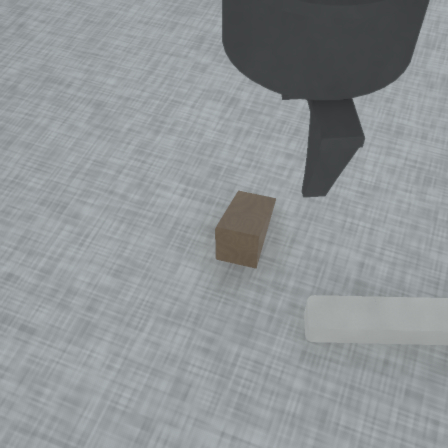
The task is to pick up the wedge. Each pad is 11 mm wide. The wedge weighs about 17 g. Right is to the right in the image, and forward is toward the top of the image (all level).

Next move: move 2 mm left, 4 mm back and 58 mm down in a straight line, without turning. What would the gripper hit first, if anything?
Nothing
